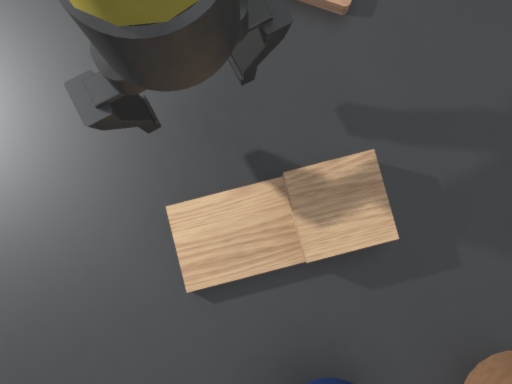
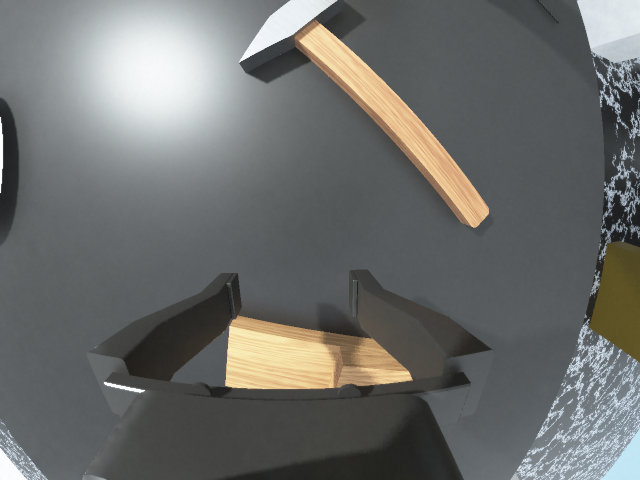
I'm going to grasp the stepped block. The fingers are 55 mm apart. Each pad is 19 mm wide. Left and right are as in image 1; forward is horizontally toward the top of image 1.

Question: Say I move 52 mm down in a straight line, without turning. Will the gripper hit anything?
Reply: No
